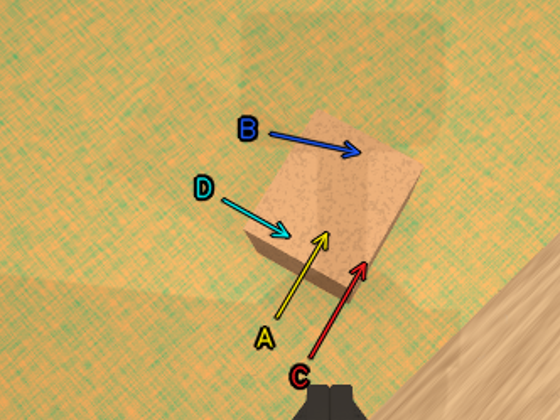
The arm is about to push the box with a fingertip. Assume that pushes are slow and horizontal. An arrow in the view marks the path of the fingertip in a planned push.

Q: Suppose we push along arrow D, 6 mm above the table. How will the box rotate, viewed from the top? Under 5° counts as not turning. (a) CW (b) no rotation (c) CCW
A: c
